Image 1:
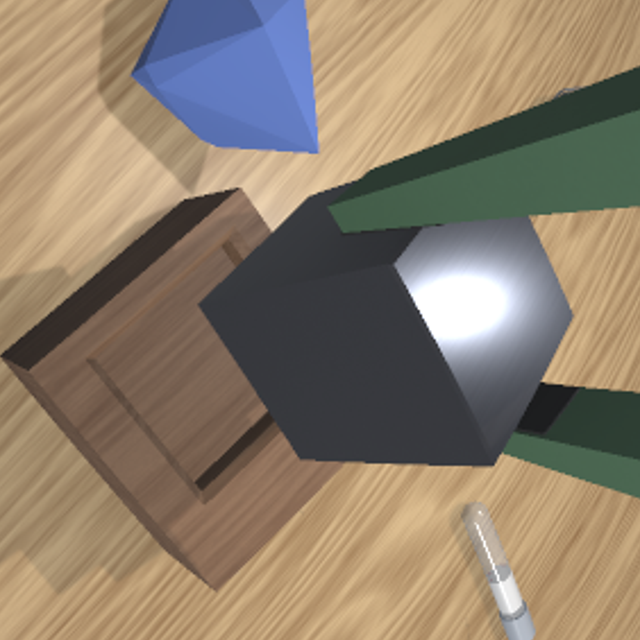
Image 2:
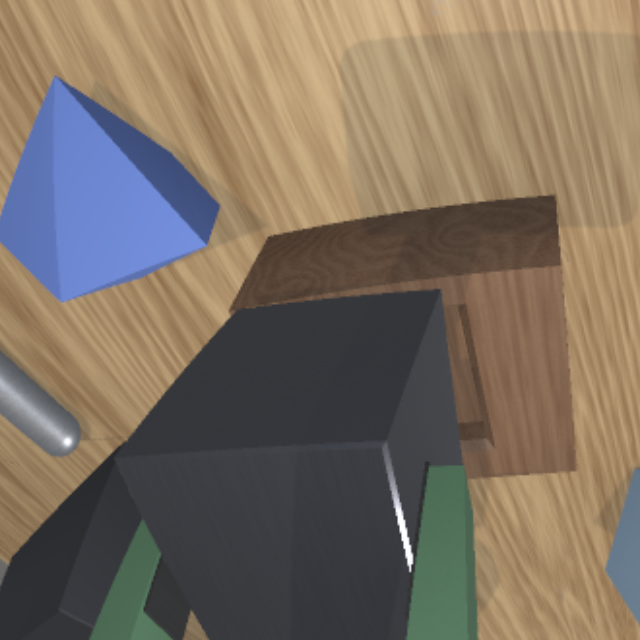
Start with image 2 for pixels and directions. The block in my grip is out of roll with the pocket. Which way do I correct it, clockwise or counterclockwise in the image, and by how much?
Counterclockwise, by 3°.
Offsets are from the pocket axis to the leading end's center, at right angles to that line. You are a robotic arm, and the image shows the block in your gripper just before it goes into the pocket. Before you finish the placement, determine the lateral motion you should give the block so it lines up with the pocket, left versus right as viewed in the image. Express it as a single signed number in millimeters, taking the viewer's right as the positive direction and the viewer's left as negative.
+6 mm
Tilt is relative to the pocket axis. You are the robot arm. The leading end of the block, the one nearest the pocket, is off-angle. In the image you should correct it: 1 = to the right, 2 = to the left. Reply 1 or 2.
2
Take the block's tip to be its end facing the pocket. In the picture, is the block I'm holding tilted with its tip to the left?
No
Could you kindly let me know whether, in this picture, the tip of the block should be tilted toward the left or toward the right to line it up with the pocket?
The tip should be tilted toward the left.
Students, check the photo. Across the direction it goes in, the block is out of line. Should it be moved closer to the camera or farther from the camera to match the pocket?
Farther
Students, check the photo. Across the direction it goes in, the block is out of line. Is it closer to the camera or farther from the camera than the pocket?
Closer
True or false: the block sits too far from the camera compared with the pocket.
False
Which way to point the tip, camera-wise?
Toward the camera.
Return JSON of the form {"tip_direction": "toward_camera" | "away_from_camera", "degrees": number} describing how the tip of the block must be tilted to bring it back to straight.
{"tip_direction": "toward_camera", "degrees": 12}
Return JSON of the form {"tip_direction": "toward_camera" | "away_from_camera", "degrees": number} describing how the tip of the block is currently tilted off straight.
{"tip_direction": "away_from_camera", "degrees": 12}
